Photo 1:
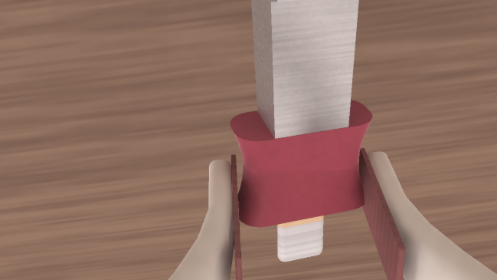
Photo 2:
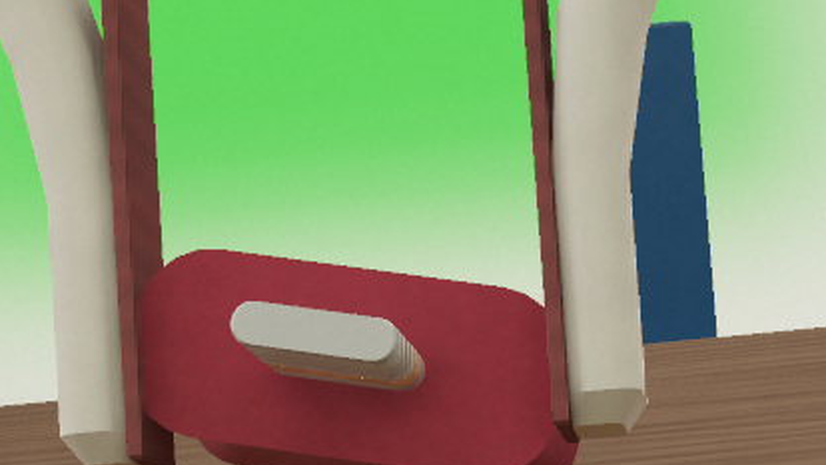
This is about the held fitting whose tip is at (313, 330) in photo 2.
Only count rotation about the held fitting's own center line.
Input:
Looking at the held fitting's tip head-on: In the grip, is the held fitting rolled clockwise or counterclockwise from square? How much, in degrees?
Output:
13° clockwise
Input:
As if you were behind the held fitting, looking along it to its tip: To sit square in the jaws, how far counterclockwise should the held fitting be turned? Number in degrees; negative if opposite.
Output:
-13
